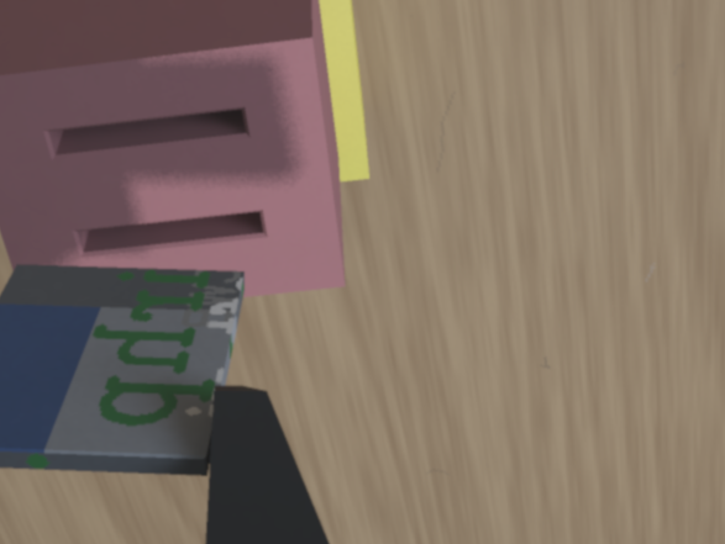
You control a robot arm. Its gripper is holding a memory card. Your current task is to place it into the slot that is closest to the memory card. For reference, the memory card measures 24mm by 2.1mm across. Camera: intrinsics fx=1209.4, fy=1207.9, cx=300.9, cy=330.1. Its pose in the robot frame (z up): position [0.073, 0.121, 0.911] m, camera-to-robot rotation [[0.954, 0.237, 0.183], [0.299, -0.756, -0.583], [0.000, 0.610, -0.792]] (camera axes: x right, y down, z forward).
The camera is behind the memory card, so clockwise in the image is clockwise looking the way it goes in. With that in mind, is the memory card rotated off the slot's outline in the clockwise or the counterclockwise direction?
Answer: It's rotated off in the clockwise direction.
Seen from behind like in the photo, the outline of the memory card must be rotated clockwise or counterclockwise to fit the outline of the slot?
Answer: counterclockwise
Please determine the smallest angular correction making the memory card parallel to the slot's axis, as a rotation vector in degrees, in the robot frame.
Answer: [5, 5, 0]
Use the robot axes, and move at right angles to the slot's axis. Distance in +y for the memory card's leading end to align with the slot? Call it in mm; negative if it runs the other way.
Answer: -2.9
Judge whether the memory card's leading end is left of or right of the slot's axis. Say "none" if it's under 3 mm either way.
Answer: none
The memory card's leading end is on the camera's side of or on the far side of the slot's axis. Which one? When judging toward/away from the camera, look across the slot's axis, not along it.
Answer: Camera's side
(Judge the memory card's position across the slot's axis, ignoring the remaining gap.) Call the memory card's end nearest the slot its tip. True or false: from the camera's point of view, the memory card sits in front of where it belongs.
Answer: True
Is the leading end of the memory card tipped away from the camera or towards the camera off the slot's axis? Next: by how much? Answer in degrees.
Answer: 5 degrees away
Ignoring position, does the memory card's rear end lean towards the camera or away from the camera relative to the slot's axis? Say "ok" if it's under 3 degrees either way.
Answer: Towards
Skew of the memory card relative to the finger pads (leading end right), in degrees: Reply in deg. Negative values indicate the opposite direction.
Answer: 3
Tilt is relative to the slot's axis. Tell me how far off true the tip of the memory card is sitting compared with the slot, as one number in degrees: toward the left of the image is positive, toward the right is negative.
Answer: -5°
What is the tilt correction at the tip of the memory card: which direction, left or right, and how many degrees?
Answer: Left, 5°
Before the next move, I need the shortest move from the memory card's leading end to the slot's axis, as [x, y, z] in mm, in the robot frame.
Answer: [-1.3, -2.9, 0.0]
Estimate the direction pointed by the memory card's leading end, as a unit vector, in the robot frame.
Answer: [0.09, -0.09, -0.99]
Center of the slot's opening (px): (146, 134)
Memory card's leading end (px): (131, 275)
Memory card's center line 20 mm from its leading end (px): (92, 381)
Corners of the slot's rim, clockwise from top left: (47, 133), (241, 110), (245, 134), (54, 157)
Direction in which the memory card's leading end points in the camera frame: [0.06, -0.52, 0.85]
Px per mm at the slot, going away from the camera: 6.8
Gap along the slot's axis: 35.4 mm
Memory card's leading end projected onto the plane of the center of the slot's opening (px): (161, 117)
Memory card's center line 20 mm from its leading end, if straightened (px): (107, 400)
